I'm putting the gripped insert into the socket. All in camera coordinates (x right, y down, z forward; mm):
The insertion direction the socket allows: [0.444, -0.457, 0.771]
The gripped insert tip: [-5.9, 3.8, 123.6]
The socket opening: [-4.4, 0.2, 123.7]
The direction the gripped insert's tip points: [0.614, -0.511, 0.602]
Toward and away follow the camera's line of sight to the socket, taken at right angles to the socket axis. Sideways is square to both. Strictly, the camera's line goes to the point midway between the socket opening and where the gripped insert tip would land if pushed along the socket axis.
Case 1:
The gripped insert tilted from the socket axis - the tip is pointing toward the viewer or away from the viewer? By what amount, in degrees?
13° toward

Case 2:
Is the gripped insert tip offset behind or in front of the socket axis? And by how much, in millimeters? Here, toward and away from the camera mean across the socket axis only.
2.7 mm behind

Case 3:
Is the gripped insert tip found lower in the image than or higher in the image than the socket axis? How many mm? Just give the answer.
1.5 mm lower
